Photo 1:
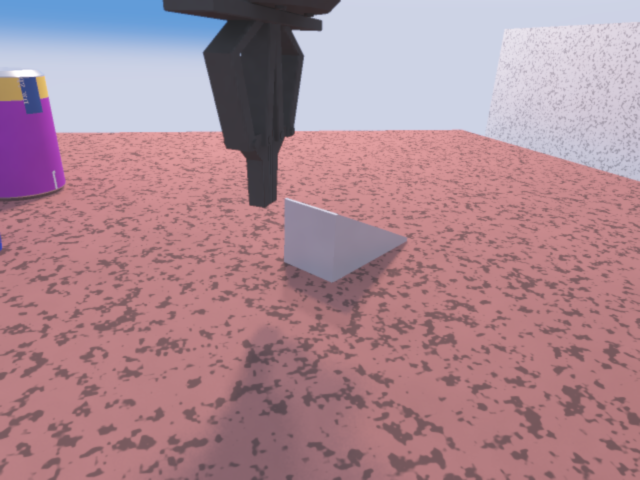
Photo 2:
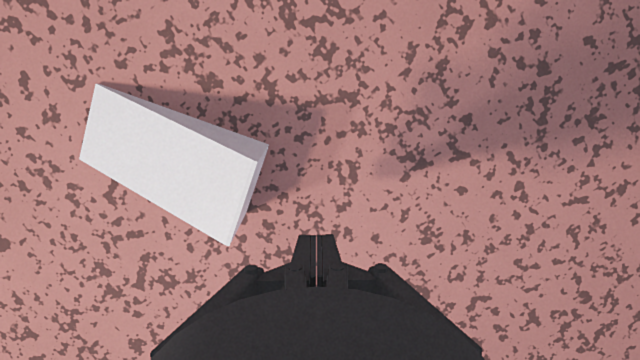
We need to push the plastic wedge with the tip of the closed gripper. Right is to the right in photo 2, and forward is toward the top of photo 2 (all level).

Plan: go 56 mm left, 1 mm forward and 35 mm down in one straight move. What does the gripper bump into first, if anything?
The plastic wedge
